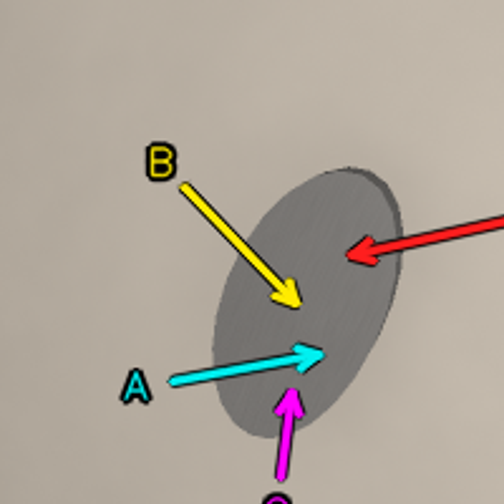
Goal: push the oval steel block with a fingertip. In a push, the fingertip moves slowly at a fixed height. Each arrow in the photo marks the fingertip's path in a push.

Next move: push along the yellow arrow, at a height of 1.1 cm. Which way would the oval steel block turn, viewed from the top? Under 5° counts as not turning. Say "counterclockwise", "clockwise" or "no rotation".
no rotation
